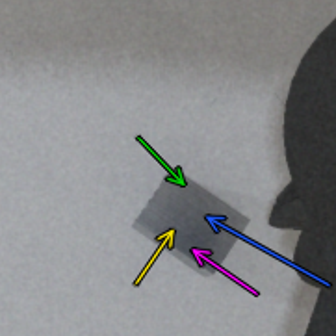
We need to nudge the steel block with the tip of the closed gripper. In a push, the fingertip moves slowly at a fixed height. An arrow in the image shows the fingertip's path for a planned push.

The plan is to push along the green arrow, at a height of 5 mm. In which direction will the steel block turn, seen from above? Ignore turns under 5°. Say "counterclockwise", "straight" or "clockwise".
clockwise
